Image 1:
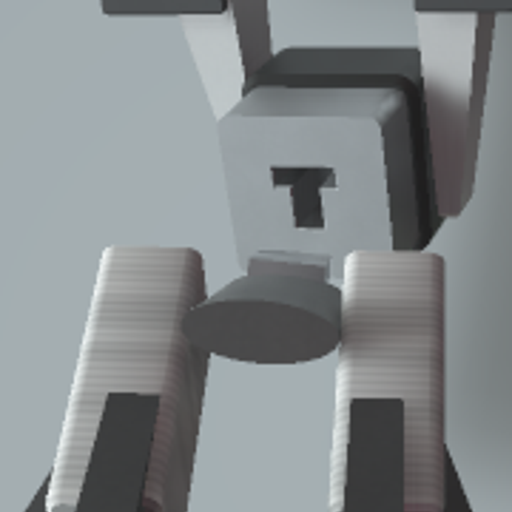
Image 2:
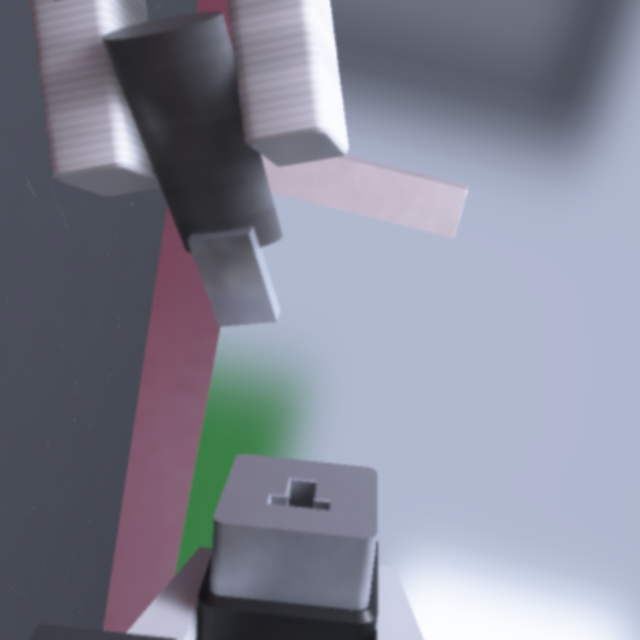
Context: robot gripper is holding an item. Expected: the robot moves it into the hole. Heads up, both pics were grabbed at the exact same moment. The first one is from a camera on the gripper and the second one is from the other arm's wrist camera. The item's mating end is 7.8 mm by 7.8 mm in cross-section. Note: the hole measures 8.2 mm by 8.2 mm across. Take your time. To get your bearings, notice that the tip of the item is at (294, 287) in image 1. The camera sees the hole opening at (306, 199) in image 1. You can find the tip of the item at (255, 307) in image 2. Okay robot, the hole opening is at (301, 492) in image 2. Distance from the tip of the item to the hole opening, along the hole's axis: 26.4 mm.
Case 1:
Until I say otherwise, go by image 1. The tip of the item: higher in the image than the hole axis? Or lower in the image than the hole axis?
Higher
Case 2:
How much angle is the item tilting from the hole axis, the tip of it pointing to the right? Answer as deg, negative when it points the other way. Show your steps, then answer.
Tip at (294, 287)
30 mm back along its center line: (267, 322)
If it were straight, that would be at (183, 425)
The difference has a component of 79.4 px to the right
At about 10.23 px/mm, that's 79.4 / 10.23 = 7.8 mm
Its back end leans asin(7.8 / 30) = 15° that way, so its tip points to the left
=> -15
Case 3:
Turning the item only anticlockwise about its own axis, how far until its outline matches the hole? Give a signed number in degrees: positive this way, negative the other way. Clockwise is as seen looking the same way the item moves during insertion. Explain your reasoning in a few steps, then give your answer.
Across its tip, its midline runs from (258, 284) to (330, 290)
Matched to the hole, that would run from (258, 288) to (330, 286)
So it's rolled about 8° clockwise
=> 8
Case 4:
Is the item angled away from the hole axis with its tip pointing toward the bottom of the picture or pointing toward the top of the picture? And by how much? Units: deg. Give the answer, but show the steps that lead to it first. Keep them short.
Tip at (294, 287)
30 mm back along its center line: (267, 322)
If it were straight, that would be at (183, 425)
The difference has a component of 99.9 px toward the top of the picture
At about 9.46 px/mm, that's 99.9 / 9.46 = 10.6 mm
Its back end leans asin(10.6 / 30) = 21° that way, so its tip points toward the bottom of the picture
=> Down, 21 degrees
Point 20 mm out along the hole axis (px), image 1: (247, 266)
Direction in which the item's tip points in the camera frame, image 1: [0.01, -0.20, 0.98]
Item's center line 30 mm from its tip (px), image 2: (180, 84)
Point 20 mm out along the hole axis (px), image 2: (313, 358)
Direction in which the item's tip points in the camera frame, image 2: [0.21, 0.77, 0.60]
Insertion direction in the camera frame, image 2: [-0.10, 0.94, 0.32]
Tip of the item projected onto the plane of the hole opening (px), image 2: (242, 488)
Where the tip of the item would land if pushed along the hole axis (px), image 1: (368, 195)
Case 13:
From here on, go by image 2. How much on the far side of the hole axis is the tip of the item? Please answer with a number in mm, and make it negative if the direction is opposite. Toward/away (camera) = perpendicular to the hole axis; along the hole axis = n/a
-0.1
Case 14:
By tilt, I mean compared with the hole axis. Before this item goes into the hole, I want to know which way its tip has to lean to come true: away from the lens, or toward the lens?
Toward the lens
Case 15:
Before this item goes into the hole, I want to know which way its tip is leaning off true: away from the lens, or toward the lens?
Away from the lens
